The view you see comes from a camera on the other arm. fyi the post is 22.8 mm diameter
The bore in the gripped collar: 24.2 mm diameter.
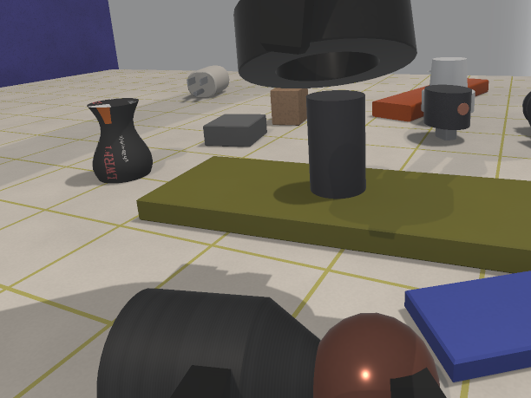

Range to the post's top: 17.4 cm
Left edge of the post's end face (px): (306, 96)
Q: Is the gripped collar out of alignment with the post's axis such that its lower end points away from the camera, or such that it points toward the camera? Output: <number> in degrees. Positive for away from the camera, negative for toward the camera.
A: -22
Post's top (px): (335, 95)
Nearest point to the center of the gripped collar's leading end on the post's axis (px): (334, 46)
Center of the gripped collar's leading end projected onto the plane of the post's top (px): (329, 145)
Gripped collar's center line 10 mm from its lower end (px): (323, 26)
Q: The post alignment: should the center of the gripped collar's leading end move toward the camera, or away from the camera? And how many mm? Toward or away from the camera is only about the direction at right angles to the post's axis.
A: Away, 66.6 mm
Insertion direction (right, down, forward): [0.04, 0.96, 0.27]
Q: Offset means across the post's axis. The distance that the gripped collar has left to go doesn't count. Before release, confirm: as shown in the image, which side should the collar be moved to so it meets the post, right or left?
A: Right
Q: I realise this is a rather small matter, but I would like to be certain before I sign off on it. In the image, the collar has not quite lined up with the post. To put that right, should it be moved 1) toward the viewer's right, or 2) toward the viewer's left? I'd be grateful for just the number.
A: 1
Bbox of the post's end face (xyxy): [306, 90, 364, 101]
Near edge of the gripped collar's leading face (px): (322, 40)
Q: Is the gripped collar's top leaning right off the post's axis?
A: No
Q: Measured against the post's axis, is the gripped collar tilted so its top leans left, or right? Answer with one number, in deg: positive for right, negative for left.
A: -4
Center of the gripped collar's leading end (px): (327, 68)
